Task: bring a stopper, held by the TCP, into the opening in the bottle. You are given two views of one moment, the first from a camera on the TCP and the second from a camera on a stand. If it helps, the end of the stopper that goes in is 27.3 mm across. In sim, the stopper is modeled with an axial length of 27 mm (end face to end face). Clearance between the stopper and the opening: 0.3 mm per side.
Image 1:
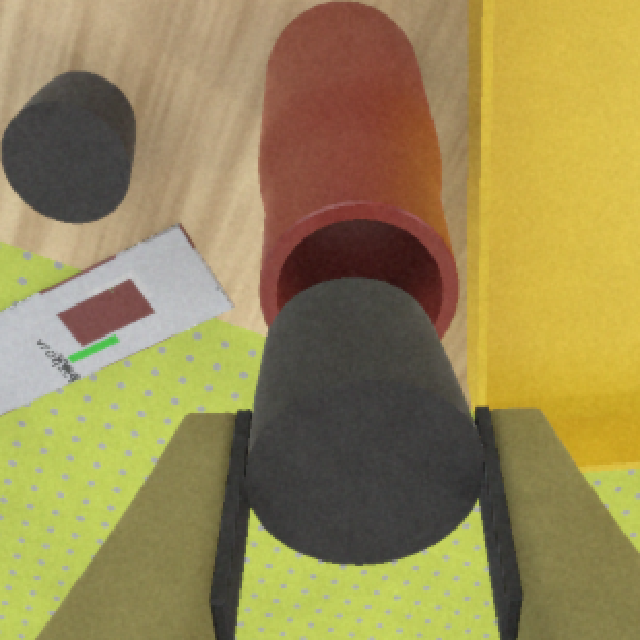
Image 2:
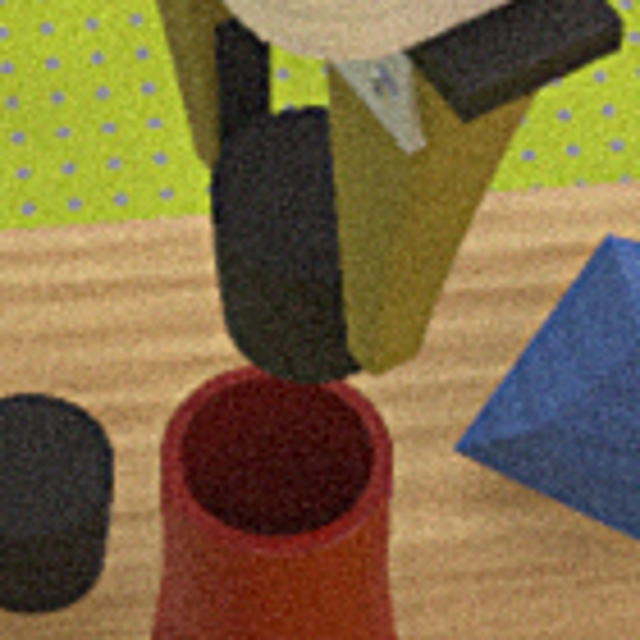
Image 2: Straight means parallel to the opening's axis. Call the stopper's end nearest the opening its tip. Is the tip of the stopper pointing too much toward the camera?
No
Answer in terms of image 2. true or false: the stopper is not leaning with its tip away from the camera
false
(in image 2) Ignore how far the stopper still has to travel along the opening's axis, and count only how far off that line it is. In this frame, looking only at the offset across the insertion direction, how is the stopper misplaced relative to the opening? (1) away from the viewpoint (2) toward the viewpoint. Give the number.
1
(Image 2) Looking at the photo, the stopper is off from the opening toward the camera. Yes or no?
No
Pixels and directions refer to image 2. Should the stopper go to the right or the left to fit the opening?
It should go to the left.
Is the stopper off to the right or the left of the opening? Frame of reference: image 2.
It's off to the right.
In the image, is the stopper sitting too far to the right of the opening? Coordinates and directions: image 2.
Yes
